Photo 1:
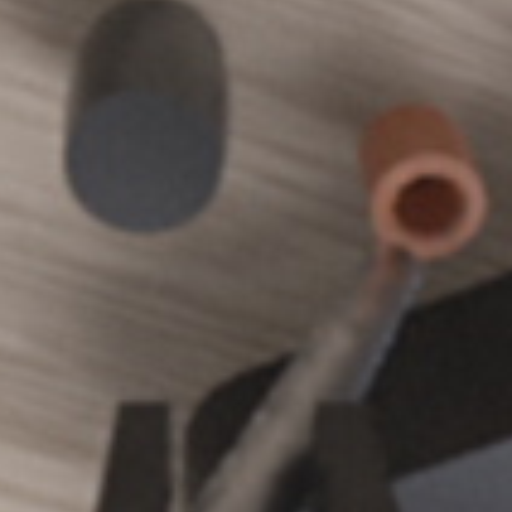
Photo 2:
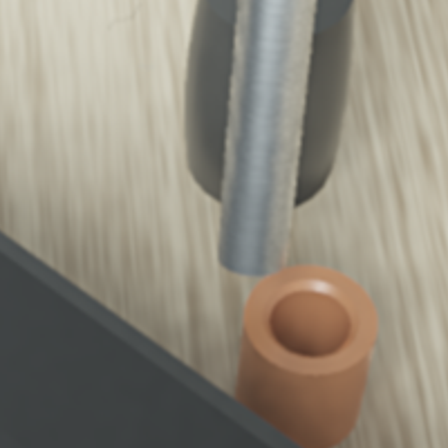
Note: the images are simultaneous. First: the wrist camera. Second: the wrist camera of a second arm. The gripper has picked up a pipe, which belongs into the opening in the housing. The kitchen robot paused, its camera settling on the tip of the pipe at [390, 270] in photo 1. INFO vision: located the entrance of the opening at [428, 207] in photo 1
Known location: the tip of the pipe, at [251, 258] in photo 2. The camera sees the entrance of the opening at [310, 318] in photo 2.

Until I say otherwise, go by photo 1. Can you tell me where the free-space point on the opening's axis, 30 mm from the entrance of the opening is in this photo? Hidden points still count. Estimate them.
[459, 302]
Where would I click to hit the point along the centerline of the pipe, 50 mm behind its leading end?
[317, 394]
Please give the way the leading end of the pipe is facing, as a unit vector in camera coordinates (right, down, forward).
[0.32, -0.22, 0.92]
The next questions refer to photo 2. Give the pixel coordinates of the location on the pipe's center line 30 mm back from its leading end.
[270, 67]
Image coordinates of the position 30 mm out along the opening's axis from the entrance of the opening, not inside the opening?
[332, 187]
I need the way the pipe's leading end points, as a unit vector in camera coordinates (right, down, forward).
[-0.08, 0.86, 0.50]
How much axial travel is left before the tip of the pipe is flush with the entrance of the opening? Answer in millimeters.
9 mm
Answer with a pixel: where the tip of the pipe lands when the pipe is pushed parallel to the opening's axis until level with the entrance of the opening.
[247, 297]
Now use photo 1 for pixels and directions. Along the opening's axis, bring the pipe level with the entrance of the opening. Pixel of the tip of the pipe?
[383, 242]
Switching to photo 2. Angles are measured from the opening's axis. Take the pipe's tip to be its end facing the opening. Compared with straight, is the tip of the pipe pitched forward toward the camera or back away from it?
The tip is pitched forward toward the camera.
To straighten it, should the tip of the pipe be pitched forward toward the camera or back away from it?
The tip should be pitched back away from the camera.
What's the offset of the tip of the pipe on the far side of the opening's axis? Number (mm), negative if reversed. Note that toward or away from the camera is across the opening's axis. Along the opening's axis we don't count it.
2
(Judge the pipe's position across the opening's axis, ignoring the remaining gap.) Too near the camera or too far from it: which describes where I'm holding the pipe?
Too far from it.
